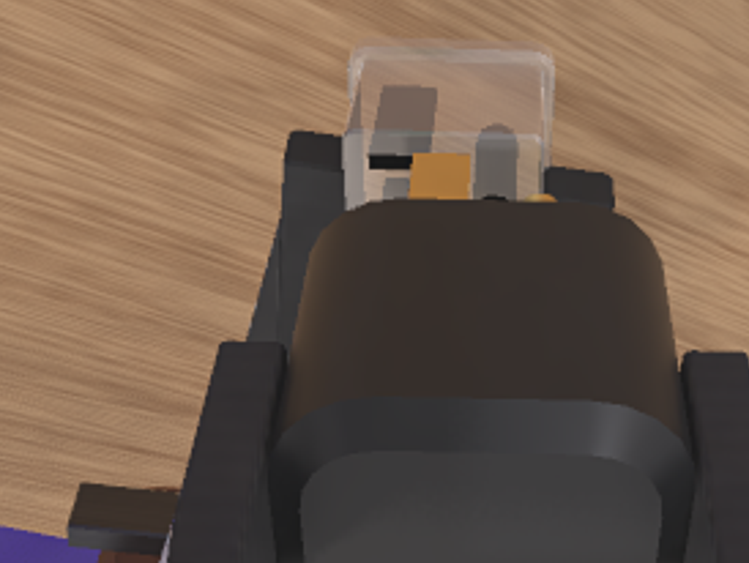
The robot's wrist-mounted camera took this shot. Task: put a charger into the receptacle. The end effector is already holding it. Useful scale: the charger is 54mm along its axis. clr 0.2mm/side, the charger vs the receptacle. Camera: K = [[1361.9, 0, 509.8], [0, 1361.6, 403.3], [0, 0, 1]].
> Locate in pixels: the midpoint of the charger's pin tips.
(487, 208)
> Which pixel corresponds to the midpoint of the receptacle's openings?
(443, 213)
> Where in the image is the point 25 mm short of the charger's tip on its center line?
(484, 342)
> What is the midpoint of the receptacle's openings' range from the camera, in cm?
16.0 cm
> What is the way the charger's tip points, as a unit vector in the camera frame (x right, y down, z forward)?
[0.00, -0.64, 0.77]
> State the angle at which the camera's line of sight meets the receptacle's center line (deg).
29.3
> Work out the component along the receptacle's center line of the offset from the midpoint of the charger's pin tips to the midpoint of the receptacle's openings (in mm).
3.0
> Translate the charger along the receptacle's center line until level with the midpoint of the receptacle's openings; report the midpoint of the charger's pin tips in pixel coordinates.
(488, 195)
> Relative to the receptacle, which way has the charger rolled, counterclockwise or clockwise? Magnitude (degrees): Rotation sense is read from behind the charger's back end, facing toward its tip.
0.0°
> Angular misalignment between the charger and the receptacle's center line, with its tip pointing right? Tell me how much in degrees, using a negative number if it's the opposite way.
-1.0
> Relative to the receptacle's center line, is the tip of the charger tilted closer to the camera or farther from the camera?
Closer
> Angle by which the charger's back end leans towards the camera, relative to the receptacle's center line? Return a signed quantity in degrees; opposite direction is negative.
-2.9
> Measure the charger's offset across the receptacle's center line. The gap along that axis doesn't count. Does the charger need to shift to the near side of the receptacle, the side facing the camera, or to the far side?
far
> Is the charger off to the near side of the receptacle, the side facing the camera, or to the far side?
near
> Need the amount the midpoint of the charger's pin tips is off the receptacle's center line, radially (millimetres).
5.7
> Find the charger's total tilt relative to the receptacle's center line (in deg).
3.1
